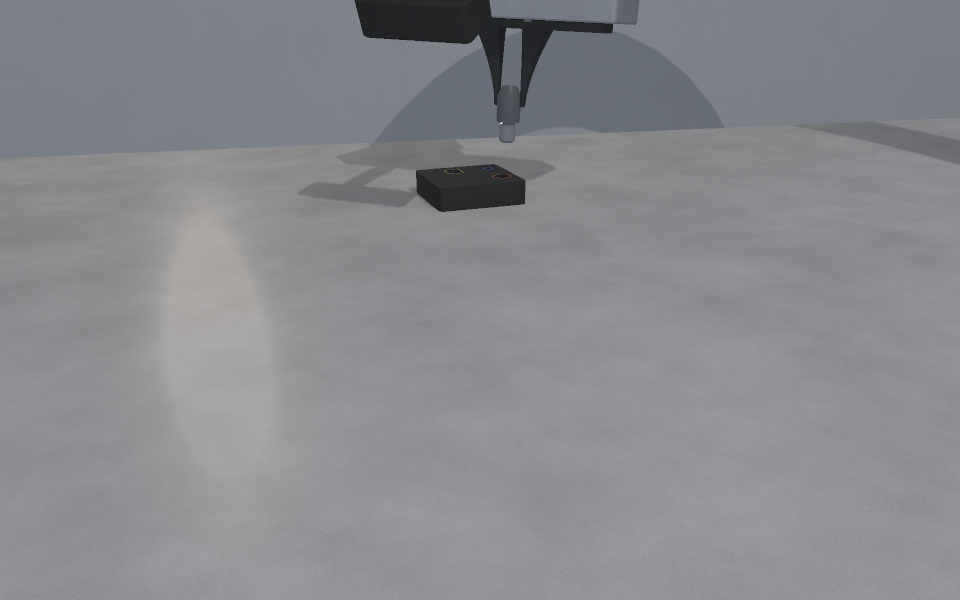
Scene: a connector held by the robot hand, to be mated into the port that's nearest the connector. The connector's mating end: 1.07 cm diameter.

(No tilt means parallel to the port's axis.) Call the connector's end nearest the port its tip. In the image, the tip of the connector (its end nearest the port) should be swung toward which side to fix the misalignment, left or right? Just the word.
right
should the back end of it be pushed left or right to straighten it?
left
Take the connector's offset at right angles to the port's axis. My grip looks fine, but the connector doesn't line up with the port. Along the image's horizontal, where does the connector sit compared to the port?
To the right of it.
